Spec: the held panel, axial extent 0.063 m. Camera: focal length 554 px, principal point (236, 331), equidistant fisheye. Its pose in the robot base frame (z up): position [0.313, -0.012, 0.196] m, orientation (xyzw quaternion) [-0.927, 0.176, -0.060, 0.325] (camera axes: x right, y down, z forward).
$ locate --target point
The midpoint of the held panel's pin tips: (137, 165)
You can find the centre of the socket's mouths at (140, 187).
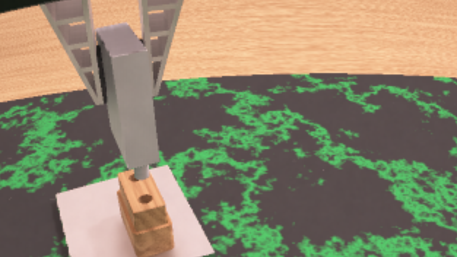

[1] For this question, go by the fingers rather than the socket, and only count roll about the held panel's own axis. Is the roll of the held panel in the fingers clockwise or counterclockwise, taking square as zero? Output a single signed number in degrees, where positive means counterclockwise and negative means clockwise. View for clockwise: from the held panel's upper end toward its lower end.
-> 9
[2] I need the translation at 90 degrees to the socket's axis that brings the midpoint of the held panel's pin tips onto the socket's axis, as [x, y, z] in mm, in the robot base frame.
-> [1.6, 10.0, 0.0]
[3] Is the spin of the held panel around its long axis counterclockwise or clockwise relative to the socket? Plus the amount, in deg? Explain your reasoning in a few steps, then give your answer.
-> Across its lower end, its midline runs from (130, 166) to (144, 163)
Matched to the socket, that would run from (130, 166) to (144, 163)
So it's rolled about 0°
Final answer: 0°
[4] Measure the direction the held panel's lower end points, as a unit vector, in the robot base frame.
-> [0.01, 0.00, -1.00]
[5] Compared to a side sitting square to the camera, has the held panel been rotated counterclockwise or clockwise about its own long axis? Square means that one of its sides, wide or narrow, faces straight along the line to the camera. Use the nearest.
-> counterclockwise
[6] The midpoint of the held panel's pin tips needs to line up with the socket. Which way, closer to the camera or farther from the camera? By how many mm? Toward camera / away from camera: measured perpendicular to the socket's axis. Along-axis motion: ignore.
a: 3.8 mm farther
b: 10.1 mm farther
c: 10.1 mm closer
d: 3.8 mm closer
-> b
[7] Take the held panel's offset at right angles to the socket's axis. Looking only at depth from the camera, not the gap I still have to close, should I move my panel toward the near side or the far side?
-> Toward the far side.
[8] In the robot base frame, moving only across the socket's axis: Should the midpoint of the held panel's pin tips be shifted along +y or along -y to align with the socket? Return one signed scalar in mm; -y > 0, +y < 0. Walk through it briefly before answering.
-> Move right ≈ 0.0 mm, along [0.99, -0.16, 0.00]
Move farther from the camera ≈ 10.1 mm, along [0.16, 0.99, 0.00]
y: 0.0 × -0.16 + 10.1 × 0.99 = 10.0 mm
Final answer: -10.0
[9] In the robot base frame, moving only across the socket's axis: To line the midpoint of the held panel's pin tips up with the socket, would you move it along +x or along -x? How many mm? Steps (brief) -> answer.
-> Move right ≈ 0.0 mm, along [0.99, -0.16, 0.00]
Move farther from the camera ≈ 10.1 mm, along [0.16, 0.99, 0.00]
x: 0.0 × 0.99 + 10.1 × 0.16 = 1.6 mm
Final answer: 1.6 mm +x
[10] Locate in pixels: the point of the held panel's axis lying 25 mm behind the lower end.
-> (130, 118)
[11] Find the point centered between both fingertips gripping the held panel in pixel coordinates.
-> (125, 92)
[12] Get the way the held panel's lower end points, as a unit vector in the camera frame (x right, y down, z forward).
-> [0.01, 0.62, 0.78]
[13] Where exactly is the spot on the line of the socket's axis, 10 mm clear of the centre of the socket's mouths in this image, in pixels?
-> (138, 171)
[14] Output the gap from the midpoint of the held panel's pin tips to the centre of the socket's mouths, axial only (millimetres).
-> 20.4
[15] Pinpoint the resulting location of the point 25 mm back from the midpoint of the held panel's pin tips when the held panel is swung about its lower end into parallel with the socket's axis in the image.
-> (130, 118)
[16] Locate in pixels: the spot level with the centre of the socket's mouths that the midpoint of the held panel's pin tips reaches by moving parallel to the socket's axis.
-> (142, 199)
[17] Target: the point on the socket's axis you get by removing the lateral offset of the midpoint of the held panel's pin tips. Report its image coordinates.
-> (135, 153)
